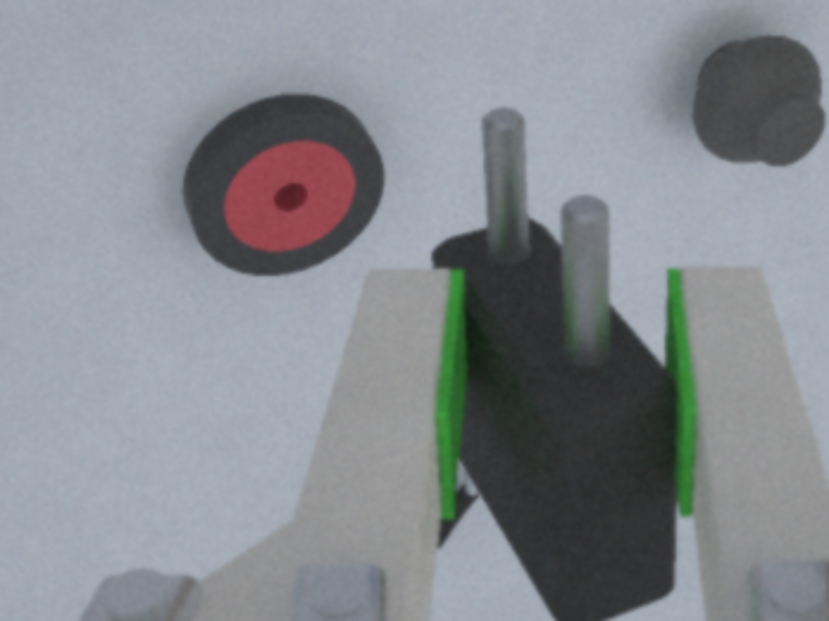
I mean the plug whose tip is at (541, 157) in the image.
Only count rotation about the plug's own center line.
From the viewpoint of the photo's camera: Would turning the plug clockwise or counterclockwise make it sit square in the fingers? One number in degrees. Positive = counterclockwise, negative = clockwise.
-25

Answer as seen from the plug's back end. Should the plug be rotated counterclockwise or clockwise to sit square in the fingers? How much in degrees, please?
Counterclockwise, 25 degrees

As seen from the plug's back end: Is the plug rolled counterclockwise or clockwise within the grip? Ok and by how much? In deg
Clockwise, 25 degrees

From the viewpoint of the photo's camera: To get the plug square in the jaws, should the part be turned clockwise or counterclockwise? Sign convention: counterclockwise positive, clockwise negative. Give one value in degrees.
-25
